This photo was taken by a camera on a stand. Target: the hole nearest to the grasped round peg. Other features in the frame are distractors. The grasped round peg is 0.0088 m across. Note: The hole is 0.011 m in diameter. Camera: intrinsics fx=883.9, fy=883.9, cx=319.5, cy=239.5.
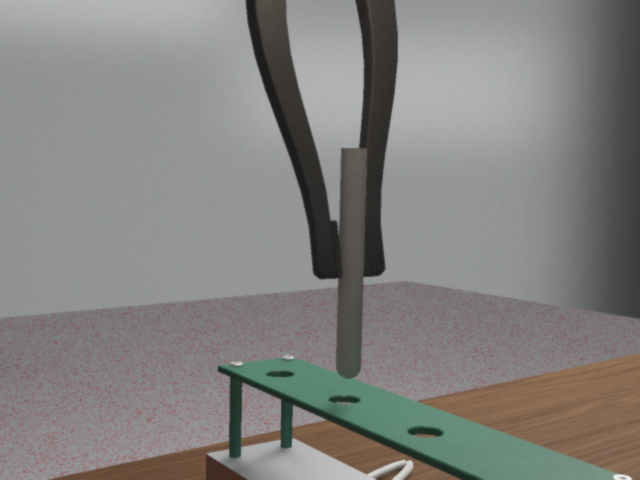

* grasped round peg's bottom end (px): (348, 378)
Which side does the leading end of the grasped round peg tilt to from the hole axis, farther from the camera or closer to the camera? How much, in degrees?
0.0°
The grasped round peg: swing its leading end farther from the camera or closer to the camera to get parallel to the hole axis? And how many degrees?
0.0°
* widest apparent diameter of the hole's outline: 31 px
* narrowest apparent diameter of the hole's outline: 8 px
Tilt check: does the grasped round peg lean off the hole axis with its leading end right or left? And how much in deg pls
0.0°
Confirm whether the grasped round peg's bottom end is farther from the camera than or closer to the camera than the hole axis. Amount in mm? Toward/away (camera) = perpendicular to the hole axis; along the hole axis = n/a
closer, 2 mm
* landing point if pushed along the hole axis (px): (347, 401)
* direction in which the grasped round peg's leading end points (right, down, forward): [-0.02, 1.00, 0.08]
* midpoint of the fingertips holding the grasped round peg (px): (350, 277)
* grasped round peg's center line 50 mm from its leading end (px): (351, 233)
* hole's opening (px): (344, 399)
